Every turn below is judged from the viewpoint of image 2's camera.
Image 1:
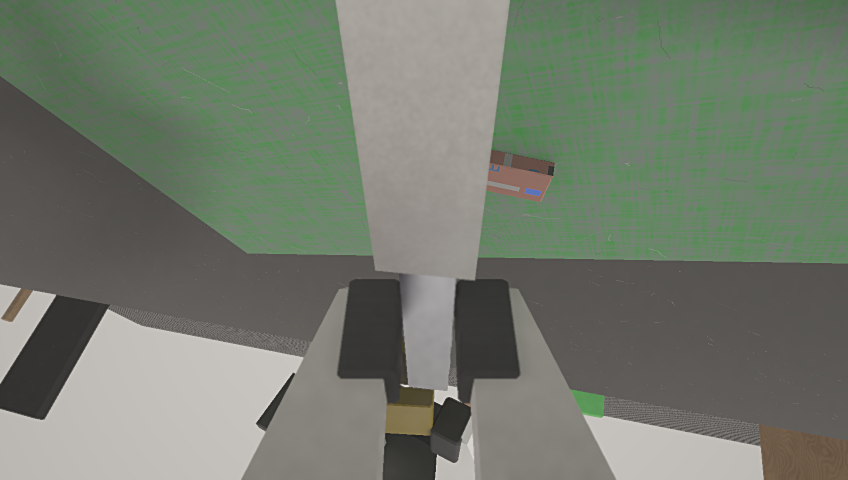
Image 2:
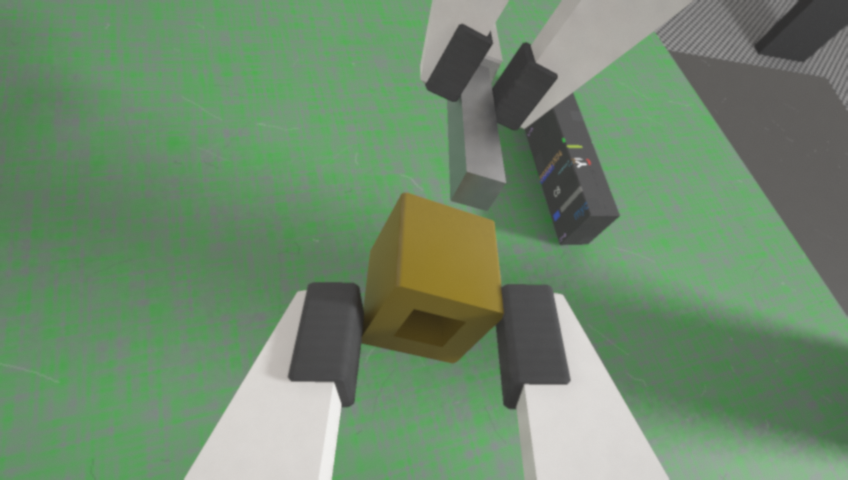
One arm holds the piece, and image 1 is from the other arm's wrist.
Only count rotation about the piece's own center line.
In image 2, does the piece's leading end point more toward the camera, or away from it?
away

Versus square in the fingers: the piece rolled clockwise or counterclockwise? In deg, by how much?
clockwise, 24°

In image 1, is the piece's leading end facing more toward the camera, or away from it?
toward
